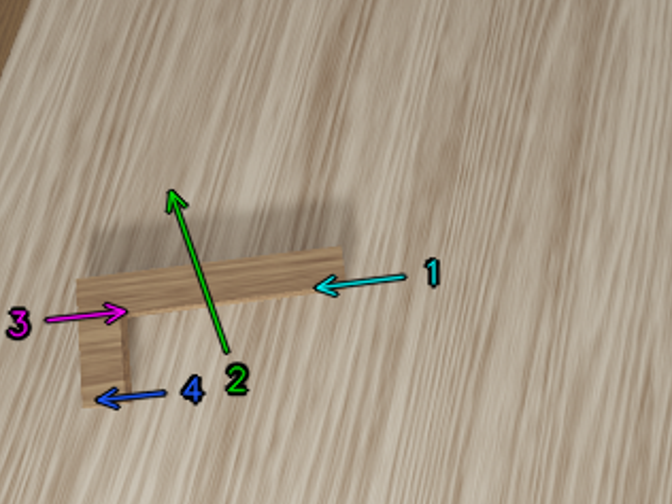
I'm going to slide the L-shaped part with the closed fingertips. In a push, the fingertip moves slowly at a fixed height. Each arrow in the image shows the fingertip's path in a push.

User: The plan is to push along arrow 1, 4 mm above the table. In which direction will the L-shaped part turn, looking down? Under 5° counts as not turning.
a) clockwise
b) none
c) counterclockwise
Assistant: b

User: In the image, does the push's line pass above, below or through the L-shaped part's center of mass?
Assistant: Through it

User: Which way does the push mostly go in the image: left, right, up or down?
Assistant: left

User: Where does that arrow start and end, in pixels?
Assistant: From [403, 276] to [317, 287]
